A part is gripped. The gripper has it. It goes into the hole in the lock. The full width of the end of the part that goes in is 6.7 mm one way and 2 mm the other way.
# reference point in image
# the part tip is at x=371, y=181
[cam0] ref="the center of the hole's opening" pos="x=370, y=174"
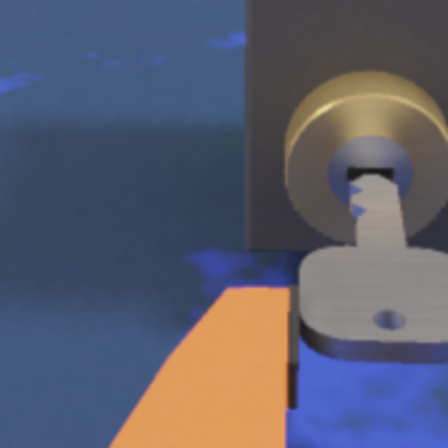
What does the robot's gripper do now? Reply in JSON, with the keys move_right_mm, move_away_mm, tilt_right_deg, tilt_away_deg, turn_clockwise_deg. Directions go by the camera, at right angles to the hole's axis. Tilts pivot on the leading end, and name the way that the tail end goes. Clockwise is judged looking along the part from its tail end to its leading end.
{"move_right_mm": -0.1, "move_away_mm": 0.1, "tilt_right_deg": 0, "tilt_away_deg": 0, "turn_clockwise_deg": 0}
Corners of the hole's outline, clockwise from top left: x=346, y=166, x=394, y=167, x=393, y=181, x=346, y=180
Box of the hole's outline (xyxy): [346, 166, 394, 181]
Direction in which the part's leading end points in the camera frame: [0.03, -0.45, 0.89]
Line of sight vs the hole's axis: 26°
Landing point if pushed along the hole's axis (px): x=370, y=173
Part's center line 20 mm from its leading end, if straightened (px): x=380, y=250
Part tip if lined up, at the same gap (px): x=371, y=181
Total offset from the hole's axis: 0.1 mm
